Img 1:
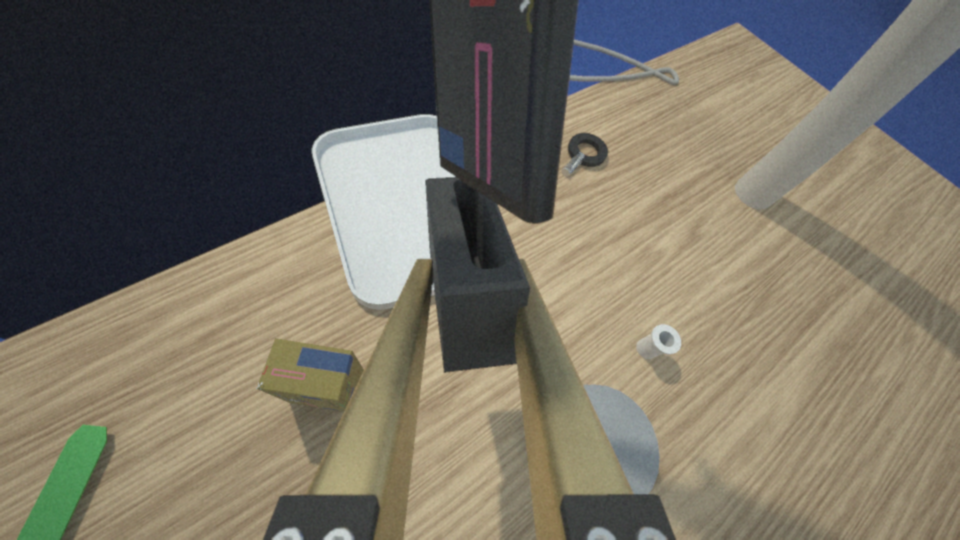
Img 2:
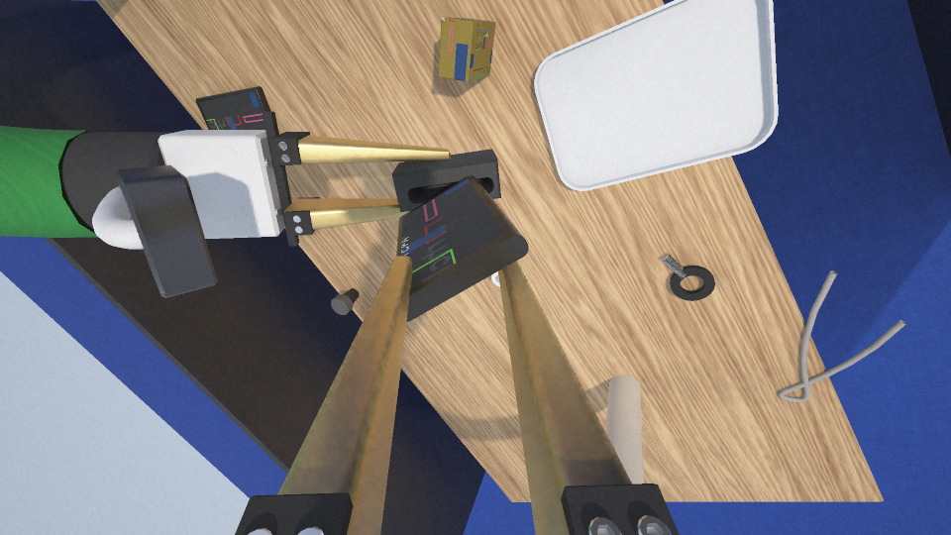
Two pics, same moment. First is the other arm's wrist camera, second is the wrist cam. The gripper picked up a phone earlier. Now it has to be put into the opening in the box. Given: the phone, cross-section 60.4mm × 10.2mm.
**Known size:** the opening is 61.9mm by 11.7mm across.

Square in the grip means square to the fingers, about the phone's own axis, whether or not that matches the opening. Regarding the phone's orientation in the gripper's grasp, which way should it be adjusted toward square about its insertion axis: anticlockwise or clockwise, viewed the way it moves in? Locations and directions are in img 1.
Clockwise
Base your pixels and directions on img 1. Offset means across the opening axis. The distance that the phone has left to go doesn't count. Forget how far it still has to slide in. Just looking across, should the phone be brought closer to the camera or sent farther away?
farther away
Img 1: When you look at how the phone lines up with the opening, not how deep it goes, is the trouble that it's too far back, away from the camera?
No
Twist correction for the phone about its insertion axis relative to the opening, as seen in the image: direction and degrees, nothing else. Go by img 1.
clockwise 21.2°
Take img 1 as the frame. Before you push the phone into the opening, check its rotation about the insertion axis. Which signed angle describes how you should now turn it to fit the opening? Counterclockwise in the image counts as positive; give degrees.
-21.2°
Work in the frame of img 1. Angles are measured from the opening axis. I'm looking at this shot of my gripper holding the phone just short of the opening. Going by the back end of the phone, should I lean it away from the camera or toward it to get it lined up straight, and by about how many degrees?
Toward the camera, 6.3°
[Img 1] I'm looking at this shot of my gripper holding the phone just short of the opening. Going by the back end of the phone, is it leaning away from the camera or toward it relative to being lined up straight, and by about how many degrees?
Away from the camera, 6.3°
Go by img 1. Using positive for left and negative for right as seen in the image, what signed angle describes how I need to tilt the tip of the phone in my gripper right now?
2.4°
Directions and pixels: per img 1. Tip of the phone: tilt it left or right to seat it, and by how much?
Left by 2.4°
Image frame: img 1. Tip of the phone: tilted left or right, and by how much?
Right by 2.4°
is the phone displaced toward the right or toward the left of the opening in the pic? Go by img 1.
toward the right
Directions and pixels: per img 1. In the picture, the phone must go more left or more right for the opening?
More left
